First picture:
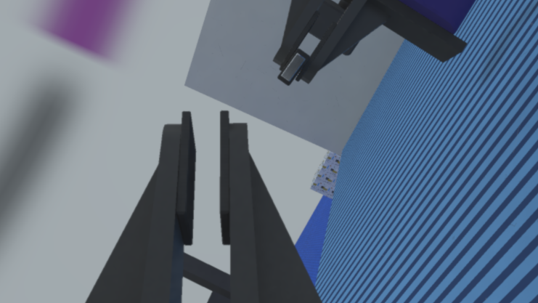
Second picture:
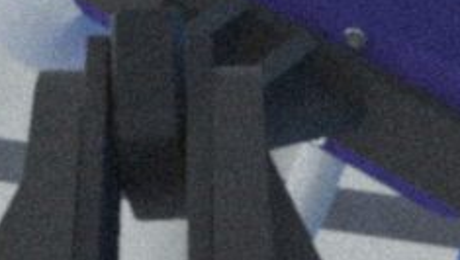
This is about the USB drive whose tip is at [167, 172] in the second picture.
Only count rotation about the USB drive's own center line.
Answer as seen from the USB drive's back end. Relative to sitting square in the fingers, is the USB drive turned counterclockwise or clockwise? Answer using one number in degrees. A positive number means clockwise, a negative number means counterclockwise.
-3
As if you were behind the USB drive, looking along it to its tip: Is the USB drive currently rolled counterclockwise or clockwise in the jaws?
Counterclockwise
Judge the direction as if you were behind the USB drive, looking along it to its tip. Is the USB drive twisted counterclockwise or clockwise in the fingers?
Counterclockwise
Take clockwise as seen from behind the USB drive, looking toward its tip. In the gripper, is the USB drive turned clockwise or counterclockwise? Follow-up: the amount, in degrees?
3° counterclockwise
